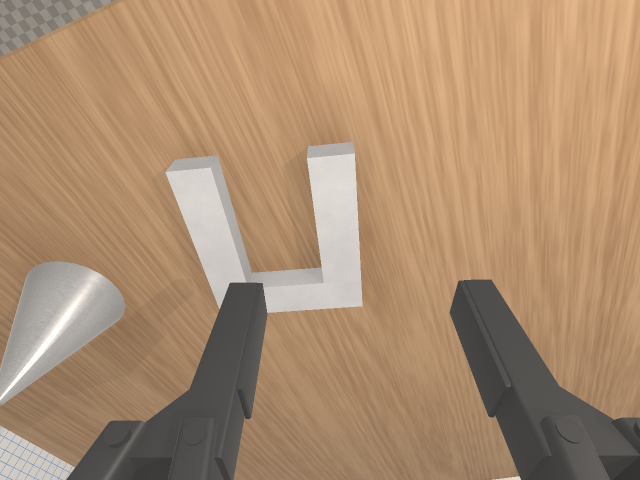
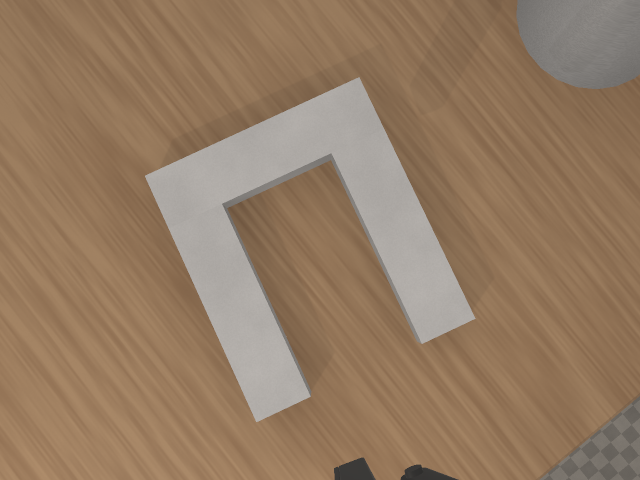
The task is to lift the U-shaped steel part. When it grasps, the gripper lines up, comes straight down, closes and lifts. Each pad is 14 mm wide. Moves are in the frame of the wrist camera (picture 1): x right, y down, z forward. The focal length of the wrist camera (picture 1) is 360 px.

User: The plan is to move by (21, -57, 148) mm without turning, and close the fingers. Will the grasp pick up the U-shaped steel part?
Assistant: No.
